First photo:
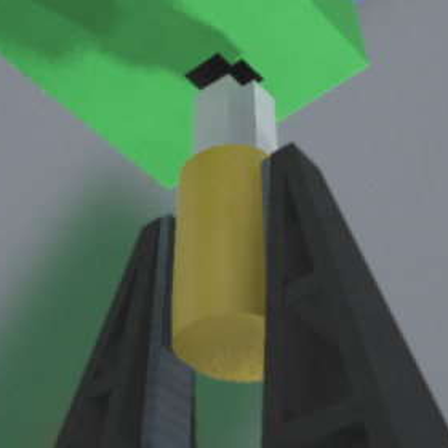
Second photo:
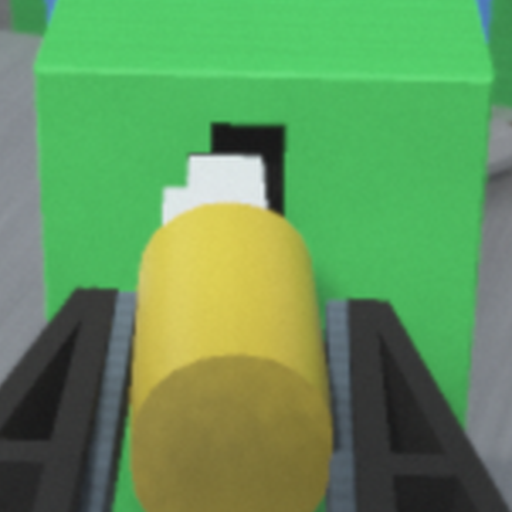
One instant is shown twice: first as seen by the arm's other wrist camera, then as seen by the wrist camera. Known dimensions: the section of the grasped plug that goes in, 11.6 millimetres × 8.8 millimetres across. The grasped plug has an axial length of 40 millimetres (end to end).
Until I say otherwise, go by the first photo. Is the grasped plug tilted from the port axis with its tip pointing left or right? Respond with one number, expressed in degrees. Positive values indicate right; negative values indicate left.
0
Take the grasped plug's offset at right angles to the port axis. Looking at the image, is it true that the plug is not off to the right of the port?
No
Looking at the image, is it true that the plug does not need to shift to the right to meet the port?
Yes
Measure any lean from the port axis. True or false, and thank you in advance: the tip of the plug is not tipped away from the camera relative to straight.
True
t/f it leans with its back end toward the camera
false
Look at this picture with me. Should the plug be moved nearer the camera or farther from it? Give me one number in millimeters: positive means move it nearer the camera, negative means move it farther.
-1 mm
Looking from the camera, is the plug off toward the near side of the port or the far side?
Near side
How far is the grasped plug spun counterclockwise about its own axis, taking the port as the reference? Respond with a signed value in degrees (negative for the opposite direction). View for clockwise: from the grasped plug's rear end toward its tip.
-2
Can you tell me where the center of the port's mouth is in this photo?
(225,87)
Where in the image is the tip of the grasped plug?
(235,104)
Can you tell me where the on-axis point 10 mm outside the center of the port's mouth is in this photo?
(225,128)
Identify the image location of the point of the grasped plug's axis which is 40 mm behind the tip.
(239,348)
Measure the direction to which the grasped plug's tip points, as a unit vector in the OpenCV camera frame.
[-0.01, -0.67, 0.74]
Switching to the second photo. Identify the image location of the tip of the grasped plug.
(223,212)
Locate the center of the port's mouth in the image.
(247,179)
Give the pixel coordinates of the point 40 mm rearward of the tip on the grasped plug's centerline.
(232,453)
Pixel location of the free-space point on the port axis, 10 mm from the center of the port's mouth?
(244,232)
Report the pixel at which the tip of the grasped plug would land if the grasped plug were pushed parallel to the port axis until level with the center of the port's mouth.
(225,180)
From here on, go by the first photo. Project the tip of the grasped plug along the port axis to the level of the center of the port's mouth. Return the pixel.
(234,80)
